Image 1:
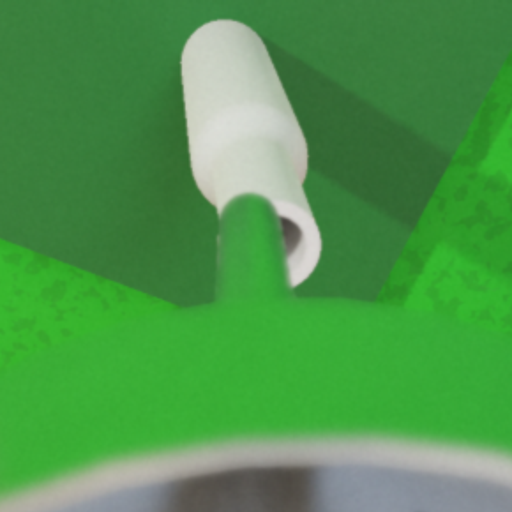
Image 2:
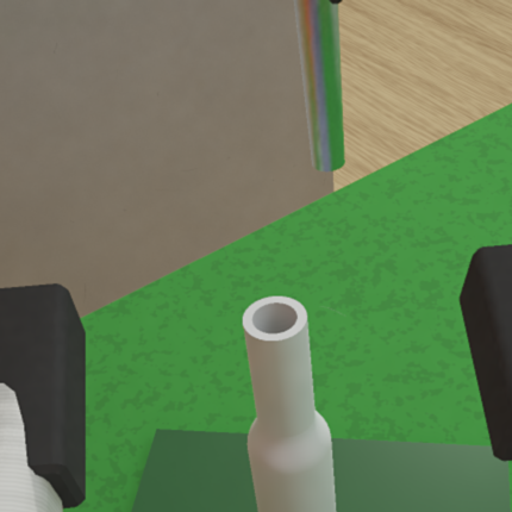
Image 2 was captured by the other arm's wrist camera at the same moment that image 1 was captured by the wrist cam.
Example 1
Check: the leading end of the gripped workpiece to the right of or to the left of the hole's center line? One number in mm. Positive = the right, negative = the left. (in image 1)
-1.9
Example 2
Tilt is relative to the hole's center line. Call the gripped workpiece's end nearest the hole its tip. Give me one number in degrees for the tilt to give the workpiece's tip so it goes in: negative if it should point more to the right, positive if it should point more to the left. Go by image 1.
+3.0°
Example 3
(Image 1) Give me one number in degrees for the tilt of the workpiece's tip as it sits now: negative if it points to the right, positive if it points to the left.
-3.0°
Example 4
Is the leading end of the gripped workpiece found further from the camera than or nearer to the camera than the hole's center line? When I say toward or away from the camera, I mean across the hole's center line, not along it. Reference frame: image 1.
Nearer
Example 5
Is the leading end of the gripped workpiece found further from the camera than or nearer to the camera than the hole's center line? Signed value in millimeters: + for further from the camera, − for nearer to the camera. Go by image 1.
-15.6
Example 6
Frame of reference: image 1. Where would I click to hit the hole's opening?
(272, 247)
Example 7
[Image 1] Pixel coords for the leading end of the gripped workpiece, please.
(249, 221)
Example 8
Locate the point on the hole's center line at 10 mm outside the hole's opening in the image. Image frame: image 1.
(280, 276)
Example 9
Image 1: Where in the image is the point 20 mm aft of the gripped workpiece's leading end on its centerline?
(255, 302)
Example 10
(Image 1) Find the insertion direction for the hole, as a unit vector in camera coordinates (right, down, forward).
[-0.12, -0.51, 0.85]
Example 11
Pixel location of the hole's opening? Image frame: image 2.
(274, 318)
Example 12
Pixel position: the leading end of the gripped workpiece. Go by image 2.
(328, 162)
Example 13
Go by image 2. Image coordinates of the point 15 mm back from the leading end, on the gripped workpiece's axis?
(323, 89)
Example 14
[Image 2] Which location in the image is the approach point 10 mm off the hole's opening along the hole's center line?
(270, 280)
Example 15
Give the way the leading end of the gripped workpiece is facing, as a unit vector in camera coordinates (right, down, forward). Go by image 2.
[0.07, 0.76, 0.65]
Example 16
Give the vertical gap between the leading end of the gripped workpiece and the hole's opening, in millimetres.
30.2
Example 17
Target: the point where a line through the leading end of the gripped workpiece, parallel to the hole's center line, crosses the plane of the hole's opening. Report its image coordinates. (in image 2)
(335, 283)
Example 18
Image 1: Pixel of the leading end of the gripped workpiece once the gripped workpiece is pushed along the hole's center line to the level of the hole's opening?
(231, 138)
